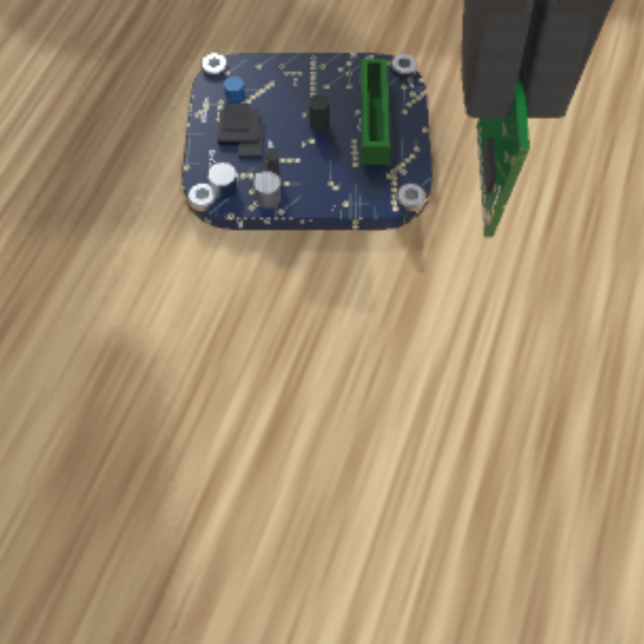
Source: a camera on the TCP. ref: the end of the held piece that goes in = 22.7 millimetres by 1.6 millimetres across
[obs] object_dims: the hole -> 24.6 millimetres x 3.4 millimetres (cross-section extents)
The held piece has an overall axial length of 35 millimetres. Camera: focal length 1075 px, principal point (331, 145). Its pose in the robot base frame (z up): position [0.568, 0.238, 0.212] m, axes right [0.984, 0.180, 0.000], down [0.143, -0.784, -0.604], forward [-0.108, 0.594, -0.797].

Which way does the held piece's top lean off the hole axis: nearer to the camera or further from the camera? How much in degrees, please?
Nearer, 9°

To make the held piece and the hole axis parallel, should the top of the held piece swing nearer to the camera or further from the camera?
Further

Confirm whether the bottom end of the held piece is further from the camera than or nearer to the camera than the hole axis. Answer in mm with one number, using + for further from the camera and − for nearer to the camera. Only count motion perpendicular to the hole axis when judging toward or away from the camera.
-49

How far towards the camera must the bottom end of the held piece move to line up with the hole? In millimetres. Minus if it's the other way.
-49

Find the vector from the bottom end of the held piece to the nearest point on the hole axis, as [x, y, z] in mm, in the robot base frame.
[-26.4, 47.4, 0.0]

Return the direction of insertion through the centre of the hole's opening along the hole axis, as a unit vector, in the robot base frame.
[0.00, 0.00, -1.00]

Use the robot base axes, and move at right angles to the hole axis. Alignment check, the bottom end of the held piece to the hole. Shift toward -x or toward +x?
-x

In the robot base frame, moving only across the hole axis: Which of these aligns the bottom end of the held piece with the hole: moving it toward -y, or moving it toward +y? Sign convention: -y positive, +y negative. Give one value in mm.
-47
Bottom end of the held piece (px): (484, 180)
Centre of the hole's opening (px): (375, 100)
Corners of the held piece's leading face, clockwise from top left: (476, 125), (484, 125), (492, 238), (483, 237)
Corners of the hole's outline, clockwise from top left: (367, 62), (381, 62), (383, 141), (369, 141)
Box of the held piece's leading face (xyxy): [476, 125, 492, 238]
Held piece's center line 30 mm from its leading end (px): (513, 97)
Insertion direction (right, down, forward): [0.00, 0.60, 0.80]
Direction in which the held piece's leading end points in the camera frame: [-0.03, 0.46, 0.89]
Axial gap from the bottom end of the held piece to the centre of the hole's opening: 39 mm
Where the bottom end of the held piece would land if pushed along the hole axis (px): (463, 287)
